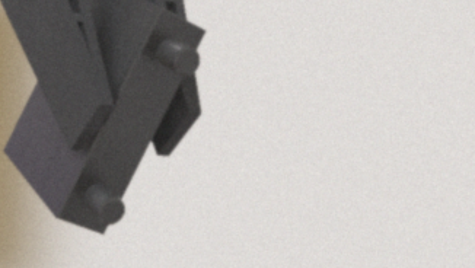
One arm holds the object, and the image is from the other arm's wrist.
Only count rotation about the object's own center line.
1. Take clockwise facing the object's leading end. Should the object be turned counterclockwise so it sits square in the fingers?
Yes
